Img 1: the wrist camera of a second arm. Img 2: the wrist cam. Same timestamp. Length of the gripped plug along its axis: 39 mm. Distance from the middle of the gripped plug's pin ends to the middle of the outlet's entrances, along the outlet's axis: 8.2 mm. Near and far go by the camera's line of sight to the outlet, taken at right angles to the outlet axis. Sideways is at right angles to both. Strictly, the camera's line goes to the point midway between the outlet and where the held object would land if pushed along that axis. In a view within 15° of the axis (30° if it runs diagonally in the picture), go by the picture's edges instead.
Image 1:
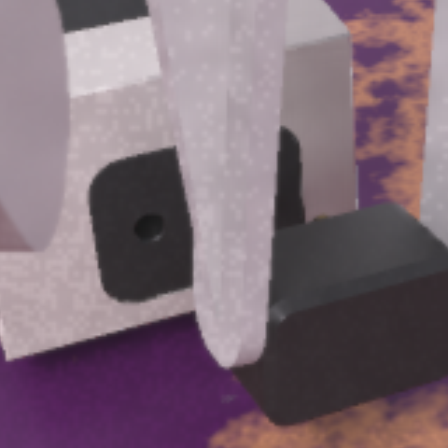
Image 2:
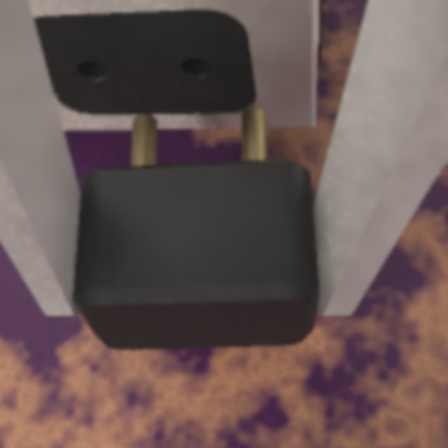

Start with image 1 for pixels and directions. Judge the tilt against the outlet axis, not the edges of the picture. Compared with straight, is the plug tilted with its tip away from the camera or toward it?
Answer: It's tilted with its tip away from the camera.
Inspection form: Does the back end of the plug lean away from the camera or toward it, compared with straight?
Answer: The back end leans 2.5° toward the camera.
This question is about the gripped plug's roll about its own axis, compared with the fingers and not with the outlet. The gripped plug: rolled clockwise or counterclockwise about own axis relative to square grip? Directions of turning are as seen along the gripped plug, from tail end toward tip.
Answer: counterclockwise
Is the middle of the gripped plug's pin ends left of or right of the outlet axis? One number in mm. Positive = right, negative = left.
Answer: 8.8
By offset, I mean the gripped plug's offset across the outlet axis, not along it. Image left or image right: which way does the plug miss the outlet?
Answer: Image right
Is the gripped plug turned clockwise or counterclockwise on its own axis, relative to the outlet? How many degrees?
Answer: 3.7° clockwise
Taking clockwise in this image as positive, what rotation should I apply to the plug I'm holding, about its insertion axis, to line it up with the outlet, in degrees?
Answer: -3.7°
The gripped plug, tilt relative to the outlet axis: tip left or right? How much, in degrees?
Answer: 6.4° left
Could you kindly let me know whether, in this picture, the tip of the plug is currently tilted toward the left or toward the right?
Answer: The tip is tilted toward the left.
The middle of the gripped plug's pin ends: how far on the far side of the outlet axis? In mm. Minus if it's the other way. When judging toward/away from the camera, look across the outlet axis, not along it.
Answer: 5.8
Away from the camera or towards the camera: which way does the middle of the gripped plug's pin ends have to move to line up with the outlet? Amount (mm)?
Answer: 5.8 mm towards
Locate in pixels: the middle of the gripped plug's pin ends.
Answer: [271, 236]
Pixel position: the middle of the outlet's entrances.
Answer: [201, 215]
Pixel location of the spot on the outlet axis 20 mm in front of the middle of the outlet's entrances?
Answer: [236, 277]
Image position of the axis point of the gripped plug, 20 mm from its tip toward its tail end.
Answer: [319, 289]
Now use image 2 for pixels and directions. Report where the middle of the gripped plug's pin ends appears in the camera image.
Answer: [199, 116]
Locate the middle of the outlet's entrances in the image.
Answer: [144, 69]
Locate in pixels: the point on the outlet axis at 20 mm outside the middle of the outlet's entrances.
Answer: [132, 170]
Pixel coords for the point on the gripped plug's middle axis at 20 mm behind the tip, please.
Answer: [199, 216]
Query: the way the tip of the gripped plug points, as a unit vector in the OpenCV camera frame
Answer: [0.00, -0.91, 0.41]
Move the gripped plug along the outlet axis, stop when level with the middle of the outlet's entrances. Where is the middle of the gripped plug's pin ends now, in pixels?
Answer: [202, 76]
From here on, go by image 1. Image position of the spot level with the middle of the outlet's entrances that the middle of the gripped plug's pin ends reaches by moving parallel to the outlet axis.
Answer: [256, 212]
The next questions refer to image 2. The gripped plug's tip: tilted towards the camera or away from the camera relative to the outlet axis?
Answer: away
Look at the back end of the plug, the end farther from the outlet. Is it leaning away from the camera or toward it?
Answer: Toward it
